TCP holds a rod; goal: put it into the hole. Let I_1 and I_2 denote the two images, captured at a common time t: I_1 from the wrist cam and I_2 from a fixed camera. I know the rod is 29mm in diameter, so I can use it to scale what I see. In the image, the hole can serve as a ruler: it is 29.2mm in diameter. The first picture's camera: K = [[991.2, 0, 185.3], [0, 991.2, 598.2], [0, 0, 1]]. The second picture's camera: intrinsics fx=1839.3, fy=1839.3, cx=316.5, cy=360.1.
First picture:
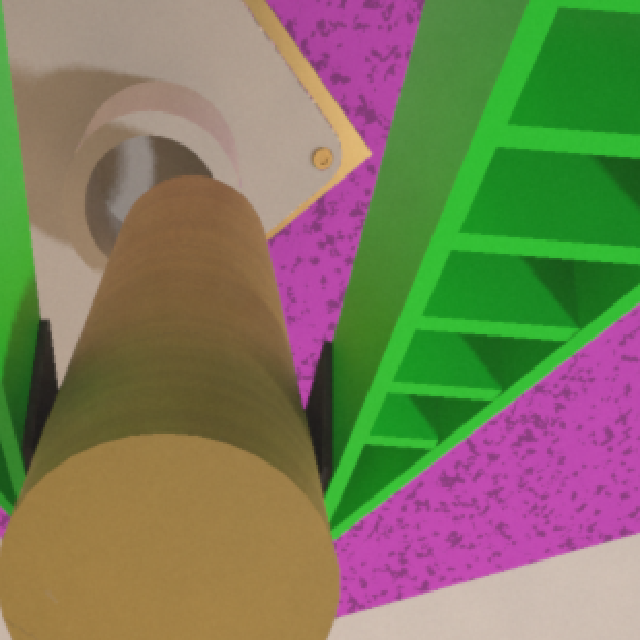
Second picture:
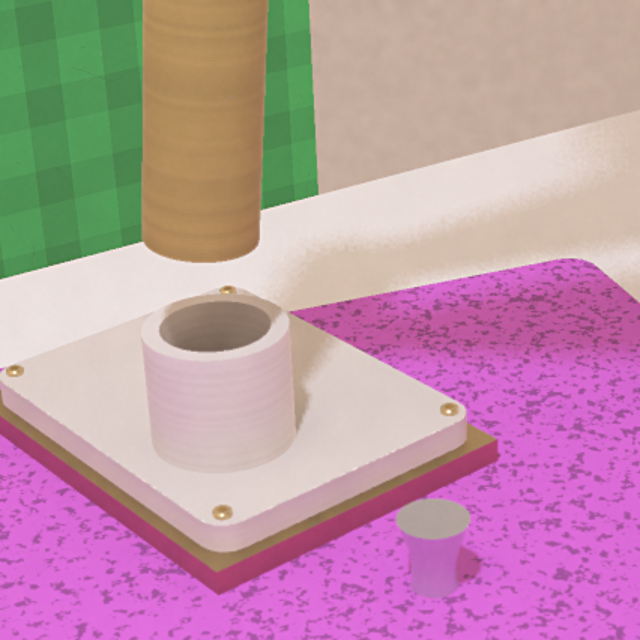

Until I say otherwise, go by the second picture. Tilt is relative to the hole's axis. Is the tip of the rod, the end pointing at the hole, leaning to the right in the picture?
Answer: No
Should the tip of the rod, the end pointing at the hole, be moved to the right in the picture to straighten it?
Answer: Yes
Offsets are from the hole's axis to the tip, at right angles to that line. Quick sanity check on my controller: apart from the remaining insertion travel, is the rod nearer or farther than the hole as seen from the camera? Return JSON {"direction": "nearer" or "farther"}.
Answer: {"direction": "nearer"}
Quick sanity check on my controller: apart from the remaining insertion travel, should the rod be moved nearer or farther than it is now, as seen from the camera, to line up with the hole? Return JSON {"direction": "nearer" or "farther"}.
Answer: {"direction": "farther"}
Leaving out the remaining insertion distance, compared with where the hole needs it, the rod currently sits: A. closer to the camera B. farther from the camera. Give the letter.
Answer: A
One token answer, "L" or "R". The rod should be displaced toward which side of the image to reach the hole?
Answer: R
